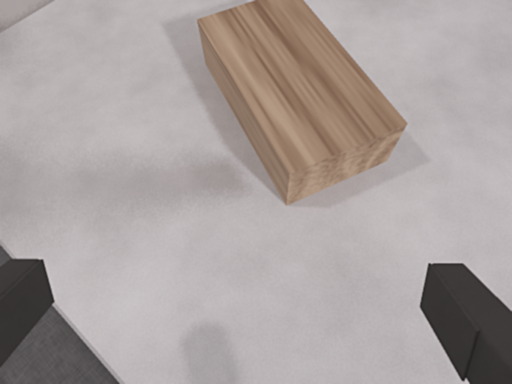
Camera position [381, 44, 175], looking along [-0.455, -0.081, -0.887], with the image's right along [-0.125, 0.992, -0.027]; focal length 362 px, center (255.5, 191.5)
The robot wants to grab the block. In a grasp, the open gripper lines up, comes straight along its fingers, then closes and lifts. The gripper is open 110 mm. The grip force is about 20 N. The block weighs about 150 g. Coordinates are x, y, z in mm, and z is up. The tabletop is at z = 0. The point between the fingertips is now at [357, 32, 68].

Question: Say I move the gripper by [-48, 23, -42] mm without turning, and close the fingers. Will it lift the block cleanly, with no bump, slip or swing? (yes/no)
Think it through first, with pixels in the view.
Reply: Open fingertips: [186, 204] and [430, 205]
Their height above the table: 26 mm
Way in: clear.
Between the pads: nothing. They close 9 mm short of it.
Answer: no

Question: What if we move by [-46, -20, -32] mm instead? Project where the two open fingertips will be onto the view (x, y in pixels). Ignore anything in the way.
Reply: [84, 188] and [337, 189]
